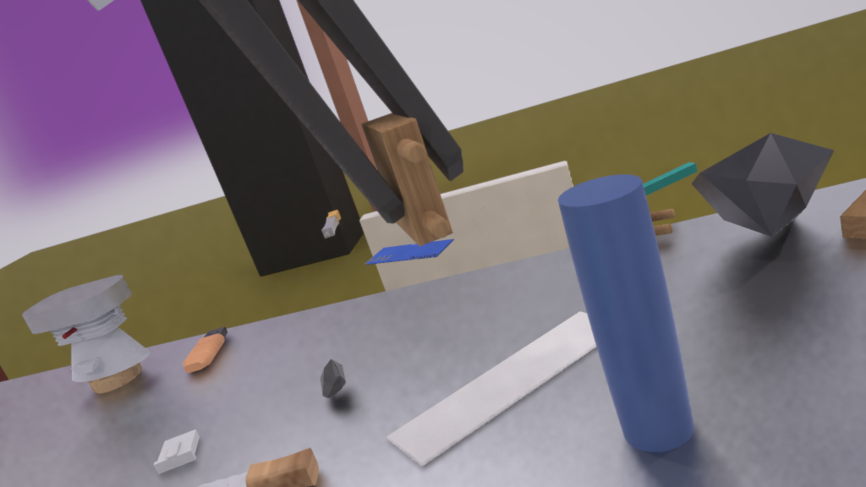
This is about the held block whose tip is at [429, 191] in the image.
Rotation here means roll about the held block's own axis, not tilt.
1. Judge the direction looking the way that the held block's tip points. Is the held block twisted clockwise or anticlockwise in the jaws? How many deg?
16.0 degrees anticlockwise

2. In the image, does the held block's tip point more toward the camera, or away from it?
toward

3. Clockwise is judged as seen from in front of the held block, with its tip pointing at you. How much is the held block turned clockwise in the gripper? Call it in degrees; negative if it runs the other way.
16.0
